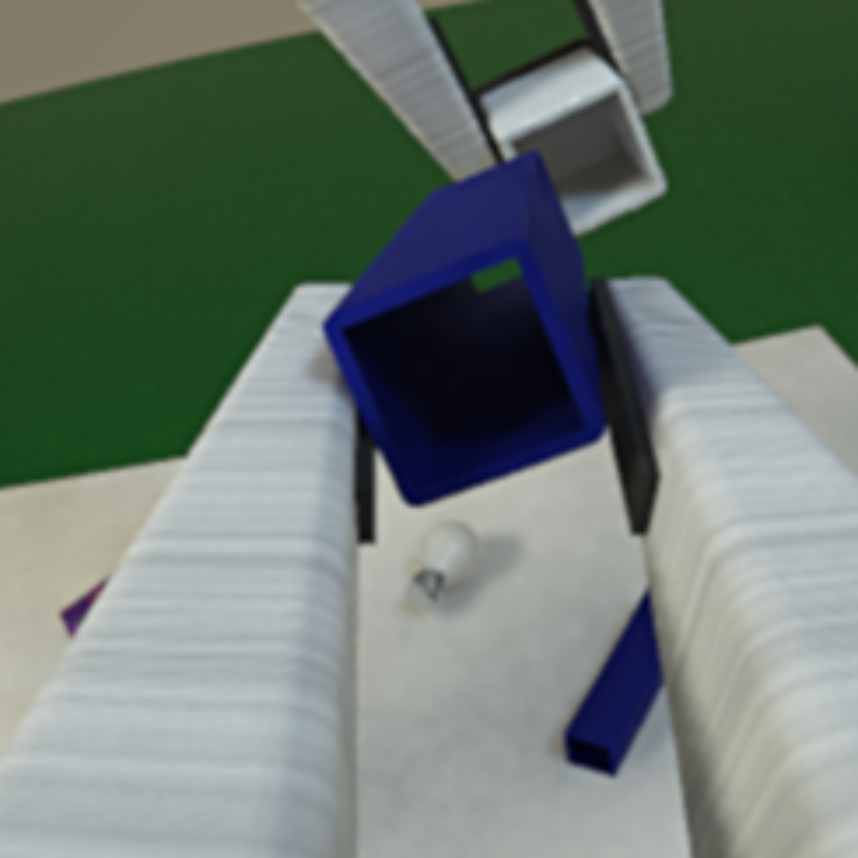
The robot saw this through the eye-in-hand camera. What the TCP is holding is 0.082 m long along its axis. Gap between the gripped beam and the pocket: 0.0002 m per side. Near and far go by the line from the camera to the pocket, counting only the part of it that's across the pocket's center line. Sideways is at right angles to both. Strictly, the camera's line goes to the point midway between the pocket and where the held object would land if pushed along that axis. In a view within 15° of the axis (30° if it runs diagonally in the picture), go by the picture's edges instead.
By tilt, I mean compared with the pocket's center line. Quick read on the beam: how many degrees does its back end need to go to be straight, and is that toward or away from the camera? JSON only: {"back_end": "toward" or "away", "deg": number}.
{"back_end": "away", "deg": 20}
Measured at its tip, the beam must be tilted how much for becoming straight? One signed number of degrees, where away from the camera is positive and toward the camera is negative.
-20°
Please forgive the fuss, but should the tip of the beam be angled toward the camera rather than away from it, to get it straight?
Yes
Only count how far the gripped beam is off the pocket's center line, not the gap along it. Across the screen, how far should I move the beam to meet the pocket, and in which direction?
17.0 mm to the right
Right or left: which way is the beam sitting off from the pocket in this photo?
left
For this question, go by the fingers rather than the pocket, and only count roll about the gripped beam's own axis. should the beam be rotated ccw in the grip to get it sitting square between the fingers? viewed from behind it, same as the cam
no
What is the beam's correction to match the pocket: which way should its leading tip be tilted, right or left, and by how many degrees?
Left, 4 degrees
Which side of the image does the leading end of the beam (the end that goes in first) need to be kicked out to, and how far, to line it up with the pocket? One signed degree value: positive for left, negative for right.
4°
